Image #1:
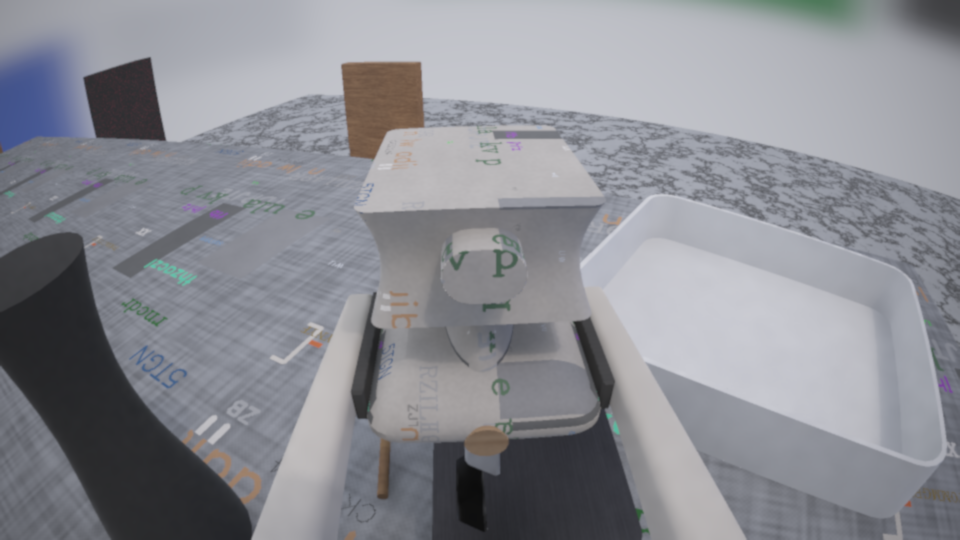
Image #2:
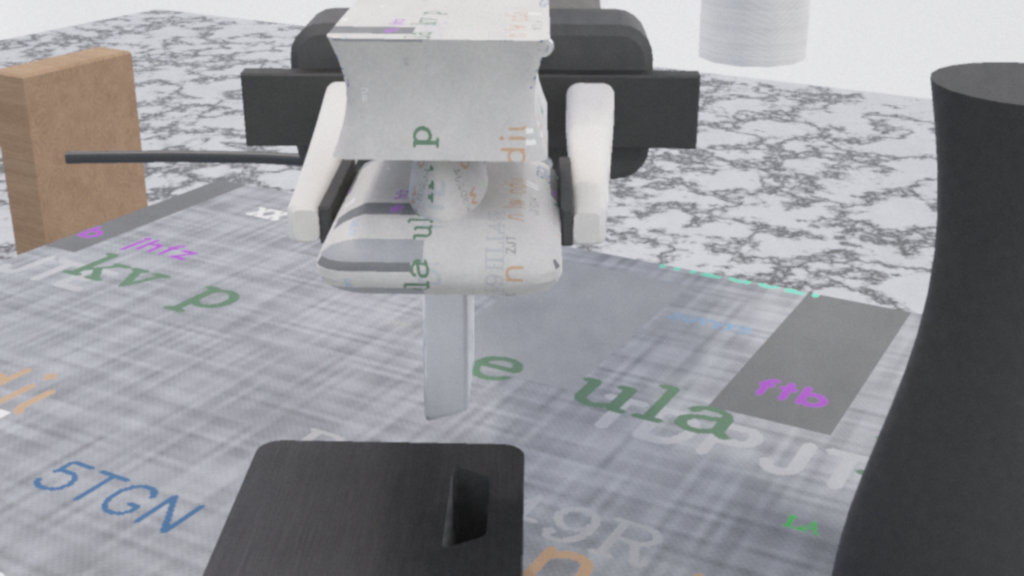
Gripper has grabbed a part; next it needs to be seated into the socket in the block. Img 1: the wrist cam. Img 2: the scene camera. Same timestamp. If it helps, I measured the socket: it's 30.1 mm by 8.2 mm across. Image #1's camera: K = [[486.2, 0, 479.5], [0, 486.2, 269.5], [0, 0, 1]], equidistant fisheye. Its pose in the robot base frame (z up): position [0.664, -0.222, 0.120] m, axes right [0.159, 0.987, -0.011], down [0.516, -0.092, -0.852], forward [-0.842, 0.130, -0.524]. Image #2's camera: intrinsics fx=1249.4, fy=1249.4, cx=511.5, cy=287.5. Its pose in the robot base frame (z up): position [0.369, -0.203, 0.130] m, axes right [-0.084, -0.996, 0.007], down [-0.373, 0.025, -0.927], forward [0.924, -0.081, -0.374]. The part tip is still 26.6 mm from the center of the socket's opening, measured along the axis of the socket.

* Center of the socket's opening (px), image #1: x=470, y=488
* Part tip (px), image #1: x=479, y=430
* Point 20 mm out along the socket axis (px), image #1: x=468, y=448
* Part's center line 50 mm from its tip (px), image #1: x=476, y=260
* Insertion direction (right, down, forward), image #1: [0.01, 0.85, 0.52]
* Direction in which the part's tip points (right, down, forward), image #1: [0.01, 0.85, 0.52]
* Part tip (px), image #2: x=451, y=386
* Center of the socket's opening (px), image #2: x=468, y=505
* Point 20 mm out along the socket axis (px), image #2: x=467, y=416
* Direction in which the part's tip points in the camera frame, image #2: [-0.01, 0.93, 0.37]
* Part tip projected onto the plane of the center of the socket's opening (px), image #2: x=452, y=505
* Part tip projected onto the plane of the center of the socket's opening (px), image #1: x=480, y=487
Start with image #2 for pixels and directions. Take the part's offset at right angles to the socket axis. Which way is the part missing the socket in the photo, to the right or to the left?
It's missing it to the left.
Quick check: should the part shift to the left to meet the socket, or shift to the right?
It should shift to the right.
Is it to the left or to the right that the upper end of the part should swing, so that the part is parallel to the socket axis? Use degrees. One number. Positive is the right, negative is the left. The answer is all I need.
0.0
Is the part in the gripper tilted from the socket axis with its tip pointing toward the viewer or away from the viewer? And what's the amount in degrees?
0.0 degrees
